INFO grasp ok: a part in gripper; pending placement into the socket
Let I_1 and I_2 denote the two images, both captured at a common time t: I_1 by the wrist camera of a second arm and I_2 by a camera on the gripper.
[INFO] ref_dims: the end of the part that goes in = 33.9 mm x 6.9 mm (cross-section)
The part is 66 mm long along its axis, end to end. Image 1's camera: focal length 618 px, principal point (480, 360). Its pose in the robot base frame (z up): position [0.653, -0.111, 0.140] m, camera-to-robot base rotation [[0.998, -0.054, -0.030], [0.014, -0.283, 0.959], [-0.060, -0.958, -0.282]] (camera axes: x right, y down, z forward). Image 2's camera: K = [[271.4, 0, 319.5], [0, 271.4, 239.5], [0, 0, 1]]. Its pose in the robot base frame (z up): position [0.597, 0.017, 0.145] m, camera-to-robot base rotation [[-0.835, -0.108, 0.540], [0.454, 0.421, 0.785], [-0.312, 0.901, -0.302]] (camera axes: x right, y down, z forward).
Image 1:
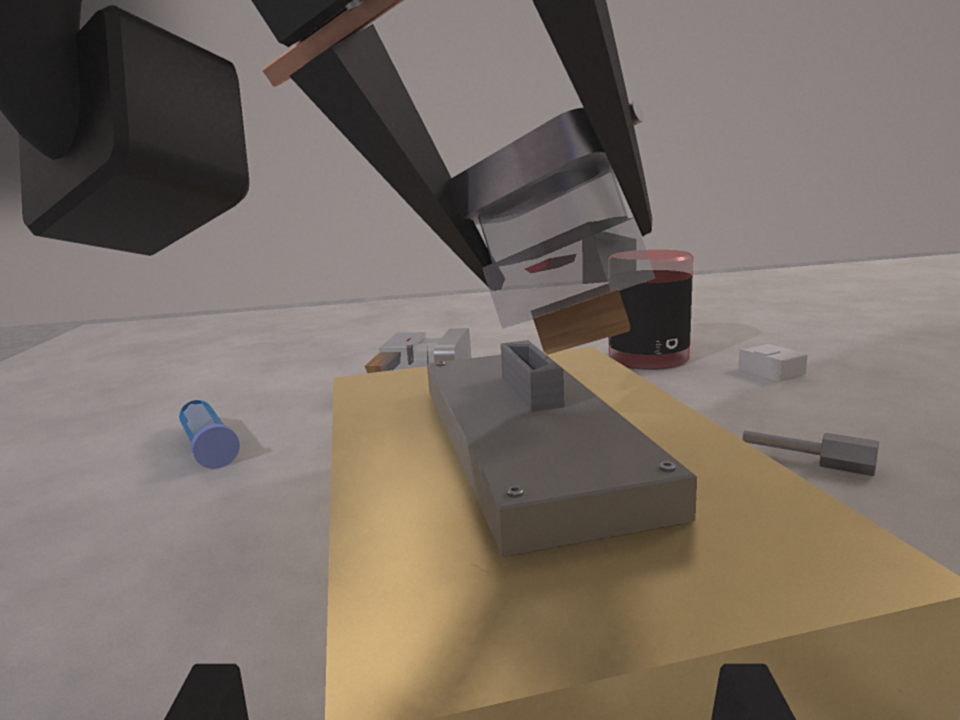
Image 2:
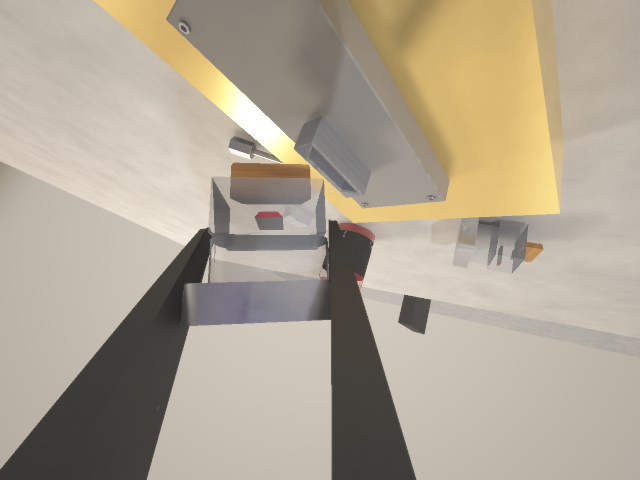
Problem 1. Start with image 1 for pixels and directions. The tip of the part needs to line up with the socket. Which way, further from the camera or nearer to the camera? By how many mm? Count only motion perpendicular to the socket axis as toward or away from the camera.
14.8 mm further

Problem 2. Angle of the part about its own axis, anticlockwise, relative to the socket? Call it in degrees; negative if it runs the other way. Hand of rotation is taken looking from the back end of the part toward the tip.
41.0

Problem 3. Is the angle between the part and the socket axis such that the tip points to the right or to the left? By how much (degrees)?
16.4° right

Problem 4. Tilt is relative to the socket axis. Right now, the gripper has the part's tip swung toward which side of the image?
Right

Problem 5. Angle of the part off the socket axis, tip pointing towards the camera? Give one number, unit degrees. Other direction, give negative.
13.1
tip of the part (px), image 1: (590, 341)
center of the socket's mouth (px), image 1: (529, 354)
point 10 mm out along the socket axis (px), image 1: (528, 327)
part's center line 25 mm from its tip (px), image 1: (567, 270)
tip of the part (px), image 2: (271, 167)
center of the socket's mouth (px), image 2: (330, 174)
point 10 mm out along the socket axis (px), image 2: (324, 192)
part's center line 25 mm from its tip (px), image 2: (271, 220)
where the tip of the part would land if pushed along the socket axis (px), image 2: (278, 152)
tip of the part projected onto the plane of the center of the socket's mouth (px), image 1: (591, 364)

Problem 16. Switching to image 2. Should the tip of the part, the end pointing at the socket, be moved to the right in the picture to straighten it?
Yes

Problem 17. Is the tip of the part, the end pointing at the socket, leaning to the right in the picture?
No
